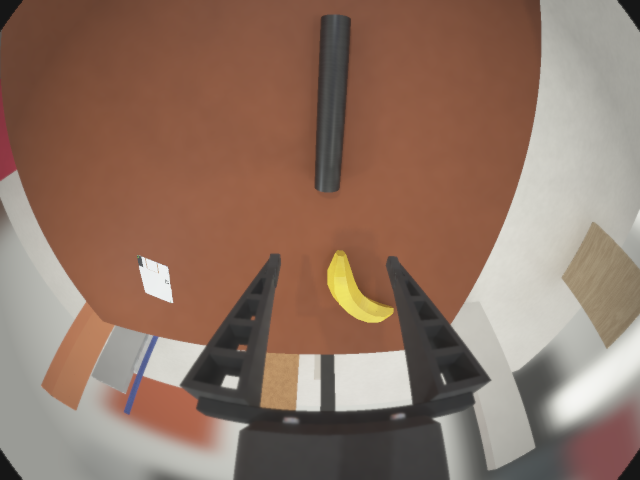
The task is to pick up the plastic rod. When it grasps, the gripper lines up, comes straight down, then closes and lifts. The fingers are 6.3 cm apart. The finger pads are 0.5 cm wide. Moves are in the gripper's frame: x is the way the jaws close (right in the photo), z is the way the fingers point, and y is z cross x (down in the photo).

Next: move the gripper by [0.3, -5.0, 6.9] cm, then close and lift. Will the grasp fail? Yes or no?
Yes
